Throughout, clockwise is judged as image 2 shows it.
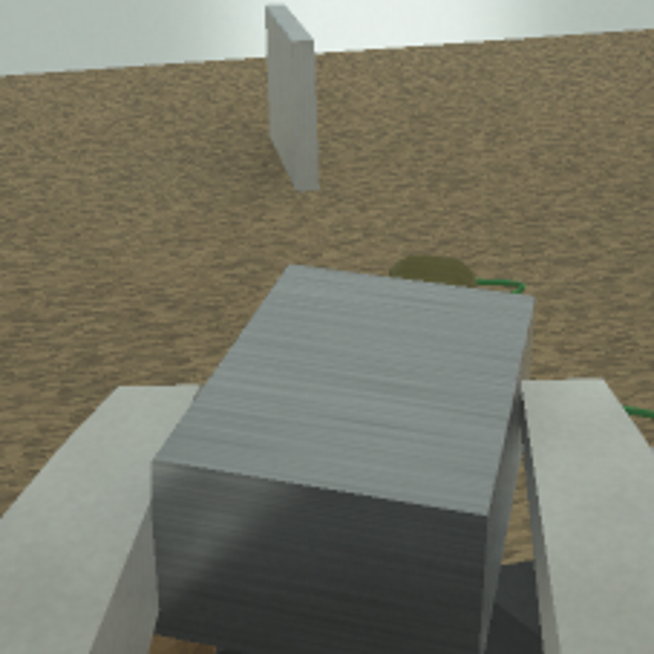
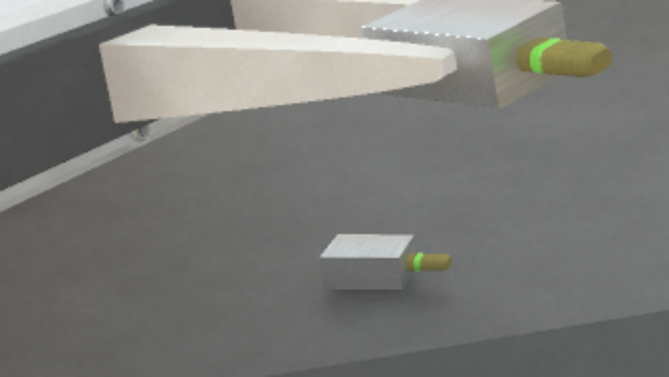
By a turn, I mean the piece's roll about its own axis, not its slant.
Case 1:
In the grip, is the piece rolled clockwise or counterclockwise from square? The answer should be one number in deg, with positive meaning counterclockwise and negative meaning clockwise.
4.2
